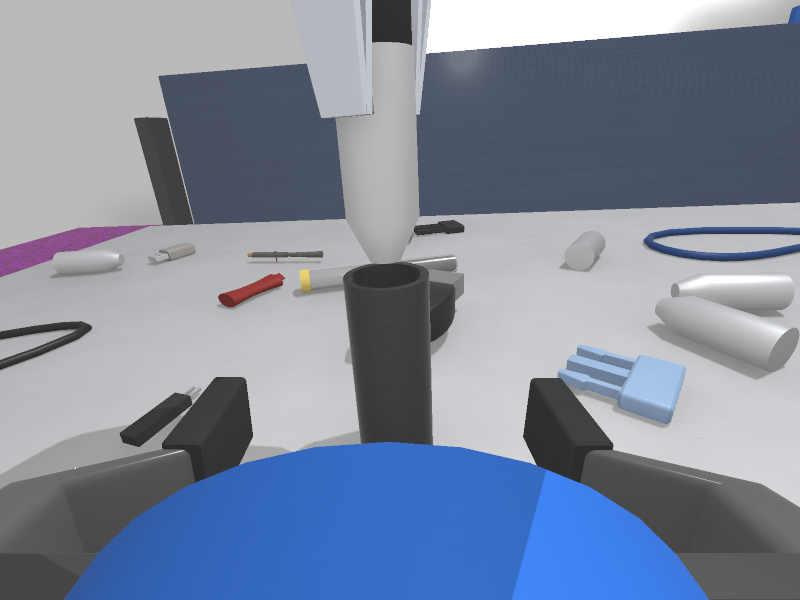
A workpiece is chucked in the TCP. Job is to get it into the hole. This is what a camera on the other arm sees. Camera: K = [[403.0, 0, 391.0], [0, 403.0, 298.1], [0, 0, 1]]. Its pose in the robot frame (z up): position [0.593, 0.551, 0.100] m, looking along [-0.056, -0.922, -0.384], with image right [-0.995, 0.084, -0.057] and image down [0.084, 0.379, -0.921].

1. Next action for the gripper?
It's lined up and straight, so push it straight in.
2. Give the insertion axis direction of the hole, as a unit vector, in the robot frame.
[0.00, 0.00, -1.00]
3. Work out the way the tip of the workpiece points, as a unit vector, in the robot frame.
[0.00, 0.00, -1.00]
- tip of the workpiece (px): (385, 259)
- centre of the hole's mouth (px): (385, 274)
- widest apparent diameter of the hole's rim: 72 px
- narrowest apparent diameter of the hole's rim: 24 px
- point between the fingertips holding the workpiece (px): (374, 116)
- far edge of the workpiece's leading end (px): (385, 254)
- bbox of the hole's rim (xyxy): [350, 263, 421, 287]
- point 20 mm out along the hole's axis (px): (381, 203)
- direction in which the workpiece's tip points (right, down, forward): [0.06, 0.92, 0.38]
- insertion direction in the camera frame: [0.06, 0.92, 0.38]
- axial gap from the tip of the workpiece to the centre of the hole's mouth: 4.7 mm
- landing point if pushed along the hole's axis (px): (386, 275)
